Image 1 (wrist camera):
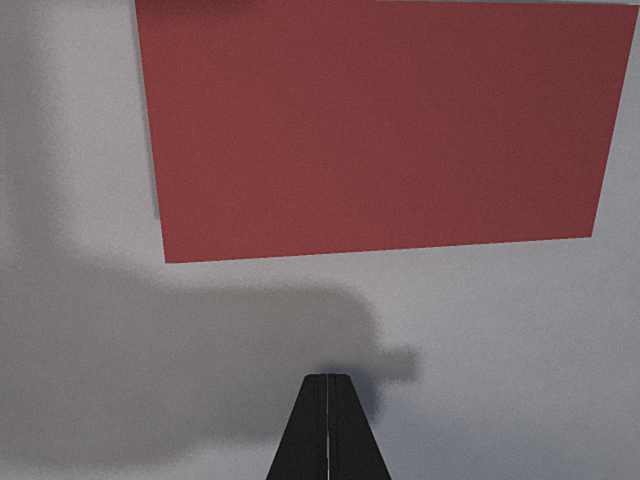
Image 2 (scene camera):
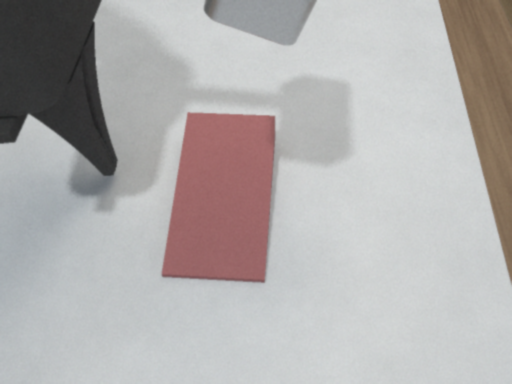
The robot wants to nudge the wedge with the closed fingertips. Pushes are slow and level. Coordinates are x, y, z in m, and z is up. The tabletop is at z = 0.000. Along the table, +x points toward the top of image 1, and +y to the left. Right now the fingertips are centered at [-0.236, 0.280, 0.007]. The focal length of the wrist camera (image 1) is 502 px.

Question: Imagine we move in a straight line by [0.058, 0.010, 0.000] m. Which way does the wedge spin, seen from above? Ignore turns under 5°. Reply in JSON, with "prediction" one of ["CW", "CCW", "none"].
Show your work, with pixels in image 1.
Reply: The push goes from [327, 380] to [285, 169].
In image 1, it goes mostly up.
The center of mass is at [340, 132].
The push's line passes left of the center of mass.
Pushing up, left of the center of mass, turns it clockwise.
Answer: {"prediction": "CW"}

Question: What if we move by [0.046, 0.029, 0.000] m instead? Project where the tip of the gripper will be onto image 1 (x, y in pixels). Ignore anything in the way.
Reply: [208, 219]

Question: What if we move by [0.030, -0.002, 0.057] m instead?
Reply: [346, 451]

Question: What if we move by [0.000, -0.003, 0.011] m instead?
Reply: [338, 406]

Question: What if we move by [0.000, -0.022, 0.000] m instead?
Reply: [409, 380]

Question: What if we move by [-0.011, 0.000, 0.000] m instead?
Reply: [327, 414]
